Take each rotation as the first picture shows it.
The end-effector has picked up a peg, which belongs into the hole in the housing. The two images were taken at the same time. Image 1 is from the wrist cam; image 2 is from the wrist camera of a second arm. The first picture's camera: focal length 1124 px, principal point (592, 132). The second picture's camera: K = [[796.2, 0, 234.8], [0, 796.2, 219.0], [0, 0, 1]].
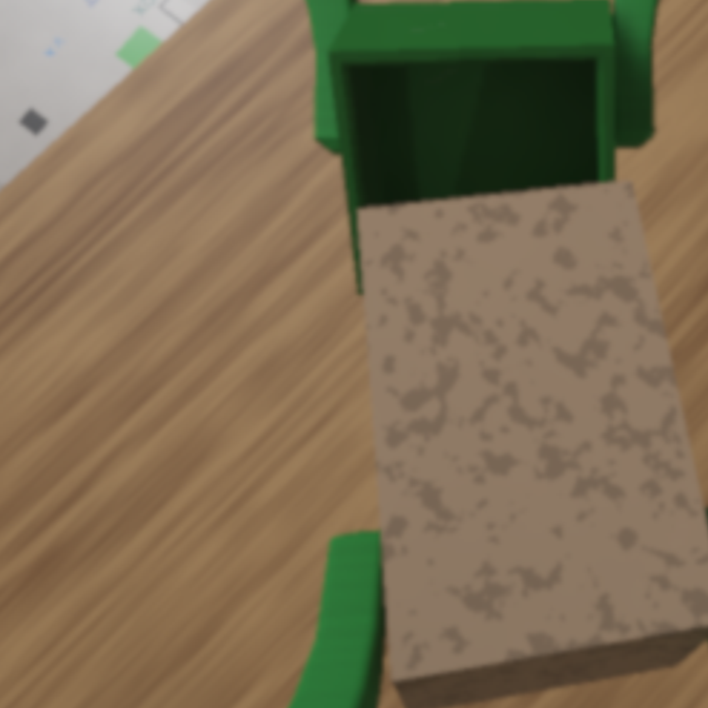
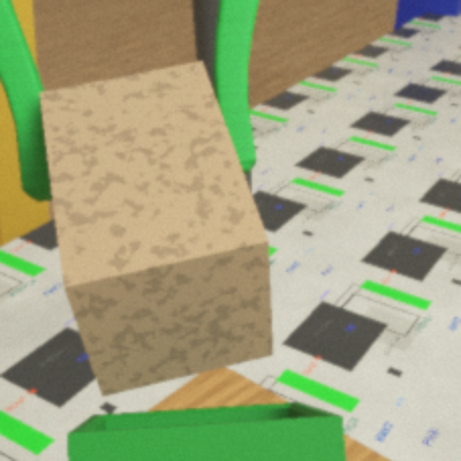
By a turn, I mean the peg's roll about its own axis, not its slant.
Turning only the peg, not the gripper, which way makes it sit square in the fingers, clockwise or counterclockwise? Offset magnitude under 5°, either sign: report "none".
none

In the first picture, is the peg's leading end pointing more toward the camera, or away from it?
away
